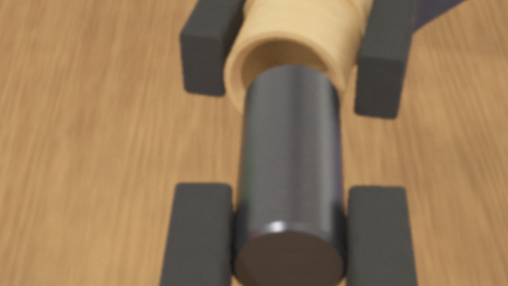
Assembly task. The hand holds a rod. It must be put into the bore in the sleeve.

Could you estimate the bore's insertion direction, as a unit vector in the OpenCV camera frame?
[0.21, -0.68, 0.70]
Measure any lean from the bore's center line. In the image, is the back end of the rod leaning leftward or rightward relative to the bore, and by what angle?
Rightward, 10°
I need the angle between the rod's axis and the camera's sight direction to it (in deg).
36°
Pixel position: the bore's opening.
(284, 85)
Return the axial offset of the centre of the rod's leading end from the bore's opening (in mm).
8.4 mm
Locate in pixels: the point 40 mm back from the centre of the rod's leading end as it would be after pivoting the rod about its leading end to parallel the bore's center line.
(239, 254)
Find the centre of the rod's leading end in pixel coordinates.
(291, 103)
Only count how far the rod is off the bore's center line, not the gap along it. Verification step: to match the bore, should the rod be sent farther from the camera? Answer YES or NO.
YES
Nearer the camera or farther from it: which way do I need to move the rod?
Farther from it.
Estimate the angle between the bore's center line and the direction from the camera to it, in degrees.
37°
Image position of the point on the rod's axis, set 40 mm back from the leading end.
(289, 258)
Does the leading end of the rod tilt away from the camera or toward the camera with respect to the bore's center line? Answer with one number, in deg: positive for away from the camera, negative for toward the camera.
3
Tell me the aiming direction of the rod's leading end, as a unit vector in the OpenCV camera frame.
[0.03, -0.70, 0.72]
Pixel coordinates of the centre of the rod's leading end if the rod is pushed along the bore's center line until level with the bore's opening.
(300, 77)
